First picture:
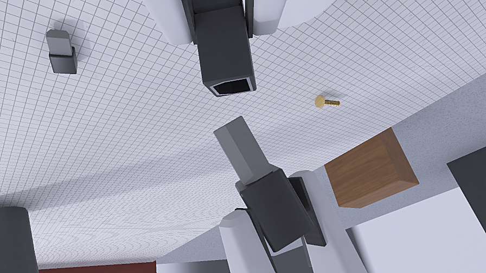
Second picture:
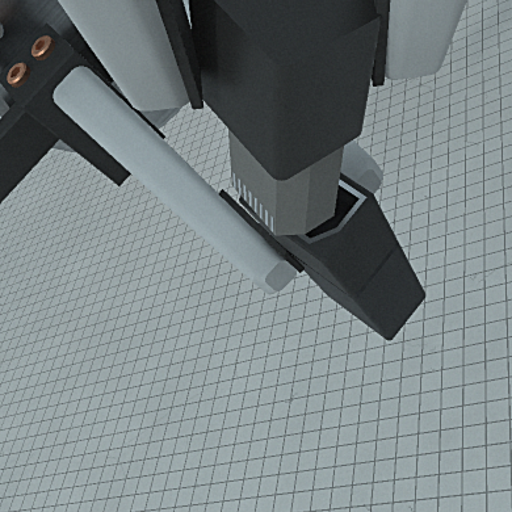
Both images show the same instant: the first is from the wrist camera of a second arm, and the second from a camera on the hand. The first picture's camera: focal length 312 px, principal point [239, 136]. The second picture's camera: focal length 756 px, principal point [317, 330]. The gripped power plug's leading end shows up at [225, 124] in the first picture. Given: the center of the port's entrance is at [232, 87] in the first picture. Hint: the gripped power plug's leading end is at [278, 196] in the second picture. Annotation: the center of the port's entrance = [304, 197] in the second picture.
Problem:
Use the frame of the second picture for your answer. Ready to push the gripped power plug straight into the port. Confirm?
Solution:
Not yet. Swing the gripped power plug's back end 20° to the left and 10° toward the bottom of the picture, pivoting on its tip. Turn it 10° anticlockwise, as seen from its back end. Shift the gripped power plug 0.0008 m to the right and 0.0040 m toward the top of the picture. Then guide it straight in.
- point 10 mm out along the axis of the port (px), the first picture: [237, 123]
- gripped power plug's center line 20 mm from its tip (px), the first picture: [260, 184]
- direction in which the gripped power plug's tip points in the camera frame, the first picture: [-0.50, -0.87, -0.05]
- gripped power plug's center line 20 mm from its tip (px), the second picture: [280, 97]
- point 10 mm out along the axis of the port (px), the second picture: [282, 168]
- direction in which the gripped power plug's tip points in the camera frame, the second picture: [-0.06, 0.42, 0.91]
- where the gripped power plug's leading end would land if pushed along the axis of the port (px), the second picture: [299, 222]
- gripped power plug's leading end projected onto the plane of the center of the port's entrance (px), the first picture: [221, 91]
